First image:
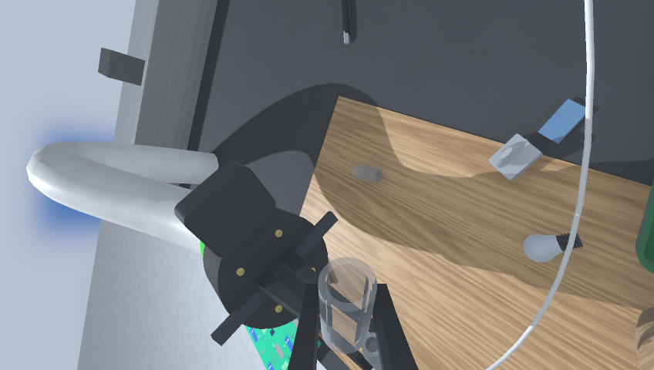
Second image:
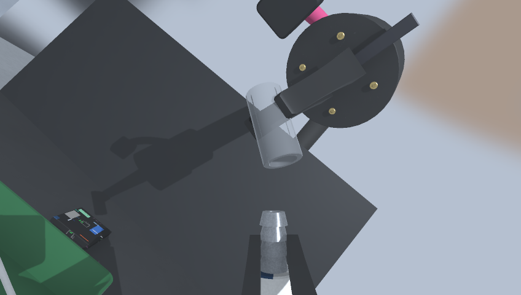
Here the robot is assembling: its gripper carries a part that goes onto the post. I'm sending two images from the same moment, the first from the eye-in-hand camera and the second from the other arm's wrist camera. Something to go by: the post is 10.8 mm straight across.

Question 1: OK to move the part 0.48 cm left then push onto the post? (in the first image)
No. That move goes the wrong way. Tilt the part's tail end 19° left, pivoting on its leading end. Shift the part 0.48 cm right. Then slide it straight on.

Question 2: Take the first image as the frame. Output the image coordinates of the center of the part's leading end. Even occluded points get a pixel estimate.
[344, 328]

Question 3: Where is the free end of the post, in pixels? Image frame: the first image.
[372, 344]

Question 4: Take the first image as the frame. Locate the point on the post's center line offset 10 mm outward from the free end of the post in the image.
[365, 335]

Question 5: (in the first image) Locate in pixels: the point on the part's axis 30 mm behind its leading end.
[347, 285]

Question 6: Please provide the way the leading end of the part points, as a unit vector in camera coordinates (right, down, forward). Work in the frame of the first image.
[0.01, 0.71, 0.70]

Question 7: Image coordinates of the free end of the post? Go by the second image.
[273, 211]

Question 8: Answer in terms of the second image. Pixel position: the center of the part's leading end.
[283, 161]

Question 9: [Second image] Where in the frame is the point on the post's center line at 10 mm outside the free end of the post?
[273, 185]

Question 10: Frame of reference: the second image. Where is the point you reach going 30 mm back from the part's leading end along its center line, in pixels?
[264, 96]

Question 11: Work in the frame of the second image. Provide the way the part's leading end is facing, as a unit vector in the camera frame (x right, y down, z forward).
[0.24, 0.90, -0.36]

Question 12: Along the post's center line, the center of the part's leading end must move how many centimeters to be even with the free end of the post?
1.90 cm

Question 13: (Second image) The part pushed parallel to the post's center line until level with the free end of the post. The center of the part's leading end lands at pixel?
[283, 212]

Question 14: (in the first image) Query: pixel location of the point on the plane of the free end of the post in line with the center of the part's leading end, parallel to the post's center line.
[359, 346]

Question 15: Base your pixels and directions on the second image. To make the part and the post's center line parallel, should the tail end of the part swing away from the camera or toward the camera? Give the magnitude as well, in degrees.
toward, 12°

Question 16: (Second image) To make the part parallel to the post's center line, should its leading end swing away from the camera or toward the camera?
away

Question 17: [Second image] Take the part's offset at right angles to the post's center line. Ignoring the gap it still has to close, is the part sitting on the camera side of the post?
Yes

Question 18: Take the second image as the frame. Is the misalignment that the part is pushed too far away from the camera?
No
